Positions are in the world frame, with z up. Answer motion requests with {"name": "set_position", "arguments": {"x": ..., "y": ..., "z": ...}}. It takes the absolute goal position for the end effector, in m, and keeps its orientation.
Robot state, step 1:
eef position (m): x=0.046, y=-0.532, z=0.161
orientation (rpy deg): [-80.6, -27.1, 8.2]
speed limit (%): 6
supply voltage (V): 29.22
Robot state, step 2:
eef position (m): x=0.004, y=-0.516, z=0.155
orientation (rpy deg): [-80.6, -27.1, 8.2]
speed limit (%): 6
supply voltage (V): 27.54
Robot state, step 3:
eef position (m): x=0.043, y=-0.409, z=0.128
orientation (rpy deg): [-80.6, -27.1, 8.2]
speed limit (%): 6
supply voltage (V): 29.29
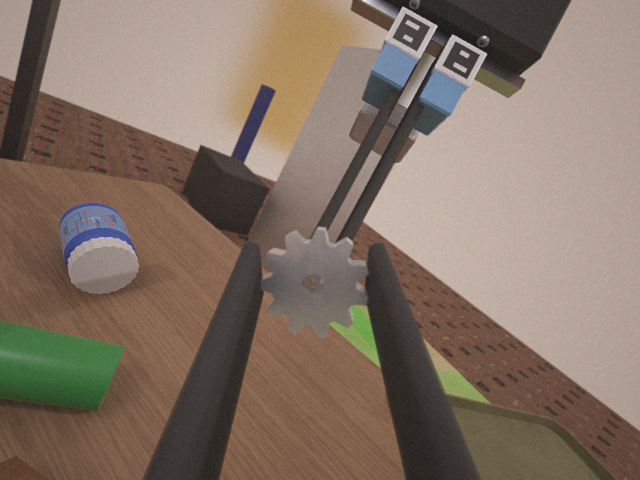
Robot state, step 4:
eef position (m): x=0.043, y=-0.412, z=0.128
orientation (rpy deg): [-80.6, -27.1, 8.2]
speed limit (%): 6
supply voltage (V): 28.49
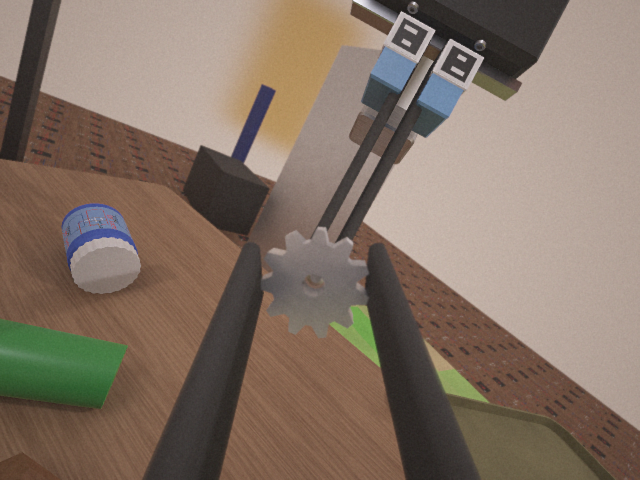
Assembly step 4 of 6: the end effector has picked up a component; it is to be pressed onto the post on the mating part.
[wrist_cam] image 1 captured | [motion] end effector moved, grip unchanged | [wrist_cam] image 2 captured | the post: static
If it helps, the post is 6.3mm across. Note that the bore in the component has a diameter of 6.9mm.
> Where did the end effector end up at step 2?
x=0.004, y=-0.516, z=0.155

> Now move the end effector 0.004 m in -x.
{"name": "set_position", "arguments": {"x": 0.039, "y": -0.412, "z": 0.128}}
